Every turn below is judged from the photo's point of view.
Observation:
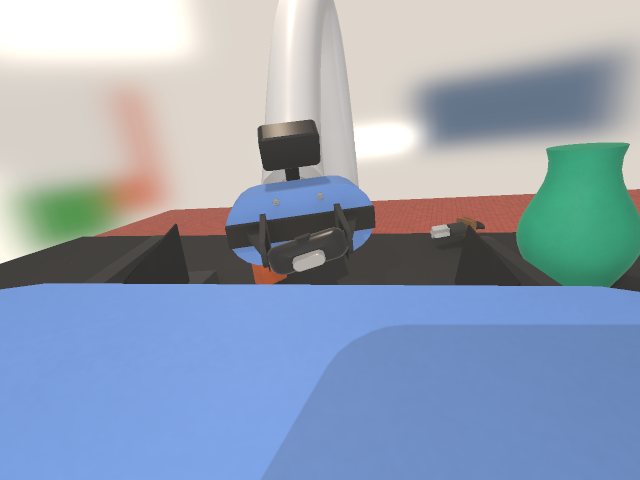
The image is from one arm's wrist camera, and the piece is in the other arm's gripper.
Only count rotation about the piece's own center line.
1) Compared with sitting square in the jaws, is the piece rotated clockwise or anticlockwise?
anticlockwise
